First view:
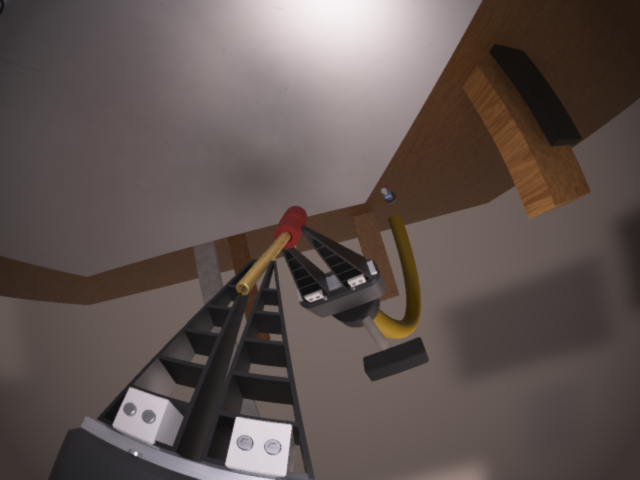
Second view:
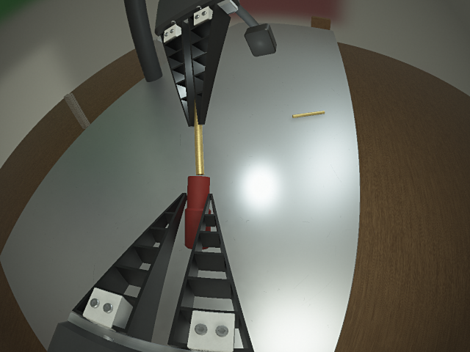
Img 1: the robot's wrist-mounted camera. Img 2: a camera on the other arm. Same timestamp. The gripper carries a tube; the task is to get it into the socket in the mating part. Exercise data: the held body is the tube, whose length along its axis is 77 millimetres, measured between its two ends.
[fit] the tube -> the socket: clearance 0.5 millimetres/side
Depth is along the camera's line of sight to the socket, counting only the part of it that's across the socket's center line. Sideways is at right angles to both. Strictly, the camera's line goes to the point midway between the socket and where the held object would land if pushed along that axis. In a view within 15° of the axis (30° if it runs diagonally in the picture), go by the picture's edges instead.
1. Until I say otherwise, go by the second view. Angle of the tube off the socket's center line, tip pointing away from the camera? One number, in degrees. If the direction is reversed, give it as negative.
-4
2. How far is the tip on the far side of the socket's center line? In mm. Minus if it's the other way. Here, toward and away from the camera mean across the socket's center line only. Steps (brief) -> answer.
The second view: tip at (200, 174), socket at (198, 177)
The first view: tip at (285, 236), socket at (286, 237)
Let g be the gap along the axis, d the offset away from the second view's camera, and s the offset to the right in the second view
s ≈ 0.9 mm
In the second view it looks 2.2 mm out along the axis: 0.99 g - 0.1 d = 2.2
In the first view it looks -0.8 mm across the axis (right is positive): -0.89 d + 0.46 s = -0.8
Solving: g = 2.4 mm, d = 1.4 mm
=> 1.4
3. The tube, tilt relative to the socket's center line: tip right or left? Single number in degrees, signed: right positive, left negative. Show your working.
Tip at (200, 174)
30 mm back along its center line: (198, 140)
If it were straight, that would be at (202, 139)
The difference has a component of 3.3 px left
At about 1.16 px/mm, that's 3.3 / 1.16 = 2.8 mm
Its back end leans asin(2.8 / 30) = 5° that way, so its tip points right
=> 5
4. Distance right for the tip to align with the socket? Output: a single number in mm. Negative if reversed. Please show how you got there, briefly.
Tip at (200, 174), socket at (198, 177)
Gap along the axis ≈ 2.3 mm
Pushed straight in, it lands at (200, 177)
Its miss has a component of 1.1 px right
Scale that way ≈ 1.21 px/mm
Offset = 1.1 / 1.21 = 0.9 mm
=> -0.9
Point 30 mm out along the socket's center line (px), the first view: (279, 253)
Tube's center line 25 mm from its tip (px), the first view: (275, 248)
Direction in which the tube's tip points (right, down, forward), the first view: [0.16, -0.34, 0.93]
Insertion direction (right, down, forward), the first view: [0.04, -0.35, 0.94]
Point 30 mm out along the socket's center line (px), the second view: (200, 141)
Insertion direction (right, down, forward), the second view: [-0.02, 0.99, -0.12]
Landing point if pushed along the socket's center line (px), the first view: (286, 235)
